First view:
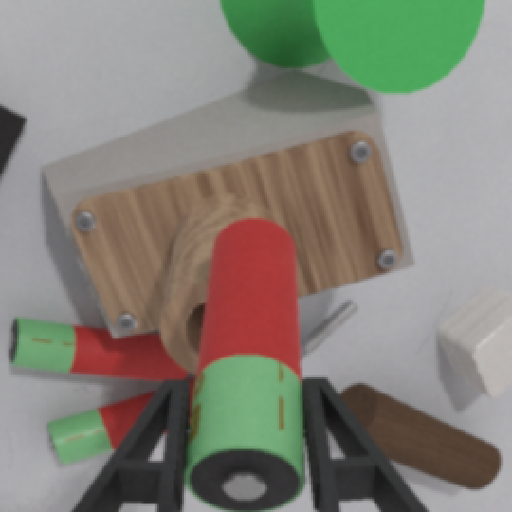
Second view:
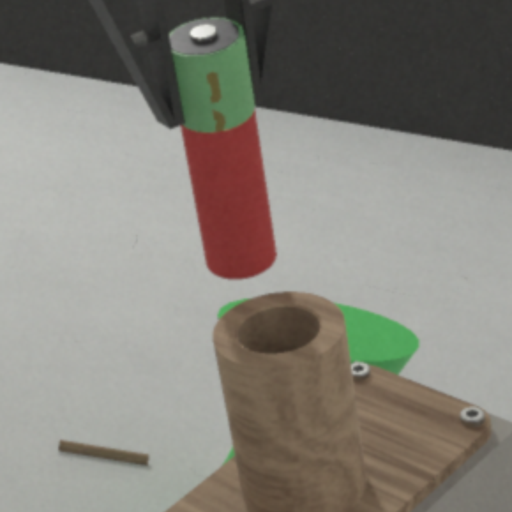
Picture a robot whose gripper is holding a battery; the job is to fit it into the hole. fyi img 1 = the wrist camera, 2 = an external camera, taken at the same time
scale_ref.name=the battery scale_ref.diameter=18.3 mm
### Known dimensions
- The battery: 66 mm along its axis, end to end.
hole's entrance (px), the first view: [226, 332]
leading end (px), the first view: [254, 251]
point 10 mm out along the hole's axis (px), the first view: [226, 356]
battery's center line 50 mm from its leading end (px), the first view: [247, 414]
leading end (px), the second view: [241, 258]
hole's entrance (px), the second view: [278, 328]
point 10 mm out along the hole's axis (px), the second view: [272, 293]
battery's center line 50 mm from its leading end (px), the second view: [213, 91]
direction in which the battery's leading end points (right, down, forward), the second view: [0.18, 0.81, 0.56]
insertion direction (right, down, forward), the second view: [0.19, 0.86, 0.47]
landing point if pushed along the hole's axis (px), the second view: [244, 276]
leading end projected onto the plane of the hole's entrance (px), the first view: [253, 240]

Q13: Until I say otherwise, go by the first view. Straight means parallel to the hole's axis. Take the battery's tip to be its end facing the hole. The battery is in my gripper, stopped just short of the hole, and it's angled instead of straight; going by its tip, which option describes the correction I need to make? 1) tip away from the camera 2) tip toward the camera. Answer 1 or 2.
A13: 1

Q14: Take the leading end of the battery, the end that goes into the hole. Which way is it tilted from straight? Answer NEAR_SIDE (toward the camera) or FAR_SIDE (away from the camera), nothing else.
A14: NEAR_SIDE

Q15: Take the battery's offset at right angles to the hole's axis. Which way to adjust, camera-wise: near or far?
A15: Far.

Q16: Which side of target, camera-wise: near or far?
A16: Near.

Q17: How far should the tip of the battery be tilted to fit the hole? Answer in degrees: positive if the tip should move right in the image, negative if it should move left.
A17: -2°

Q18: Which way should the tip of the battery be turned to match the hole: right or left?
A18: Left

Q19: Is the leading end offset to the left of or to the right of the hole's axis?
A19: right

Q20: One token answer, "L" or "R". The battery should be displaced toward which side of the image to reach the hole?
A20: L

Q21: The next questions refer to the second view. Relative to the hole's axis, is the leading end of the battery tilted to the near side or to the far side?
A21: far side

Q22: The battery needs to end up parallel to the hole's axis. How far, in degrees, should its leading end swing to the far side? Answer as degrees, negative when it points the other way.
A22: -6
